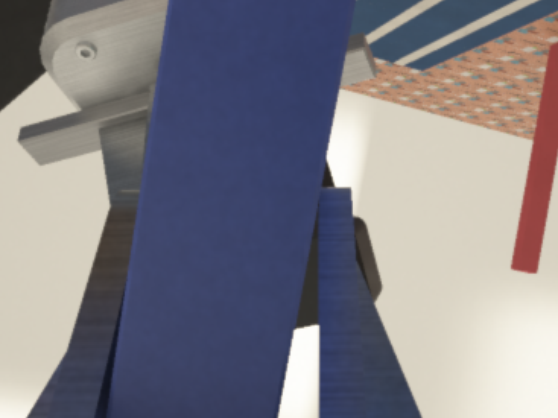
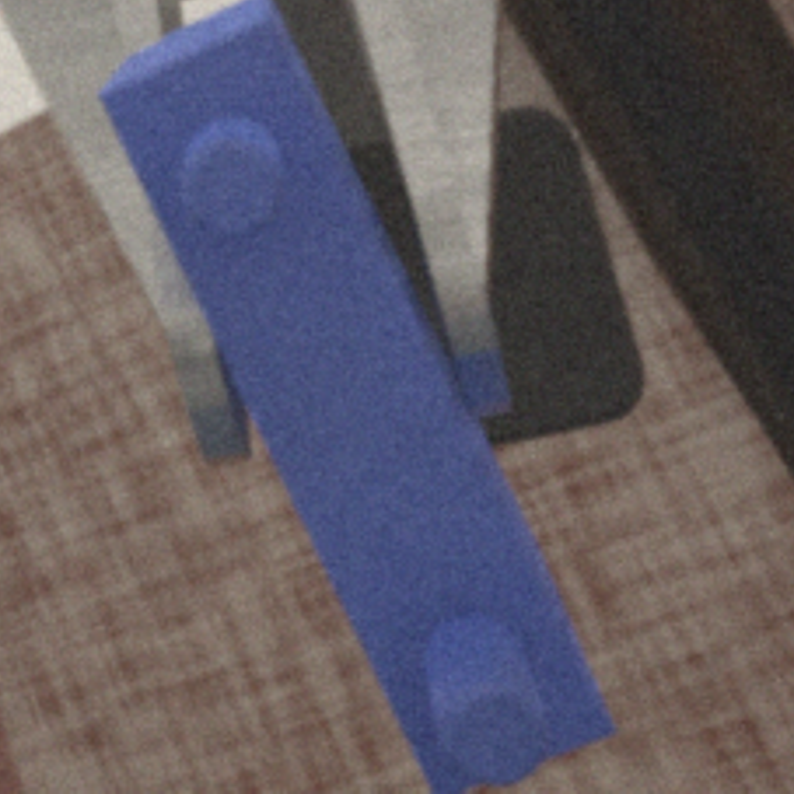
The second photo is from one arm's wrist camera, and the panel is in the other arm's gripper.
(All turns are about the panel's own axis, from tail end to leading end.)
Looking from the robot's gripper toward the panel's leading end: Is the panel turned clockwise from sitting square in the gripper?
Yes
